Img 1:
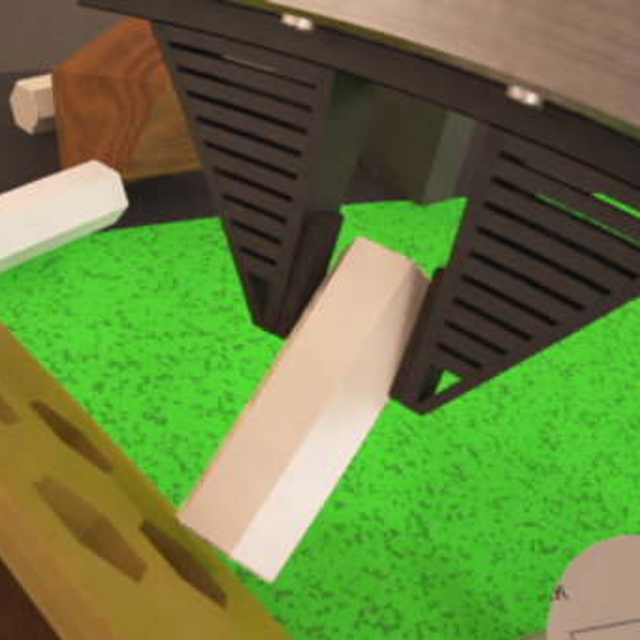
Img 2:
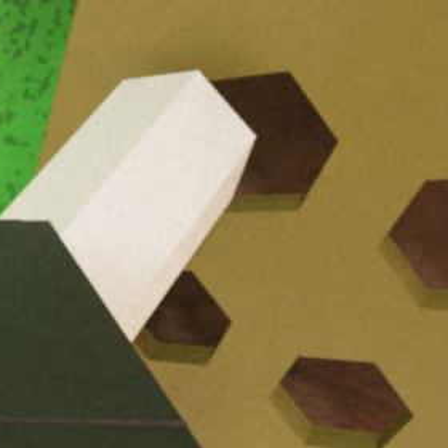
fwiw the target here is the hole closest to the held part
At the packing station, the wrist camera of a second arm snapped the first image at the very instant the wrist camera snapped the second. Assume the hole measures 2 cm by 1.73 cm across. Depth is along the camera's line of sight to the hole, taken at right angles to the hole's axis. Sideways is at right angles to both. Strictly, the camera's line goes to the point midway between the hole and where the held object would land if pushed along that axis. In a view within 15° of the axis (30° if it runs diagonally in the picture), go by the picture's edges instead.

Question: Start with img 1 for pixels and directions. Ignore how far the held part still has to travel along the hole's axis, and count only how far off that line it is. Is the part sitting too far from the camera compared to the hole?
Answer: Yes
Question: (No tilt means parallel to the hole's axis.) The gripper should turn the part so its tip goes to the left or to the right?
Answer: So the tip goes to the left.
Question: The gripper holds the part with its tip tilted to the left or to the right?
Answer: The tip is tilted to the right.
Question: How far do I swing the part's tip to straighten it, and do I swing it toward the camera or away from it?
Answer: 7°, away from the camera
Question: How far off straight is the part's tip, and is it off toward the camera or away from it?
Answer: 7°, toward the camera
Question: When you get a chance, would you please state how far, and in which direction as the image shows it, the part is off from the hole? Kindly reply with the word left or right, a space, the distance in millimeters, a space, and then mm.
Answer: right 3 mm
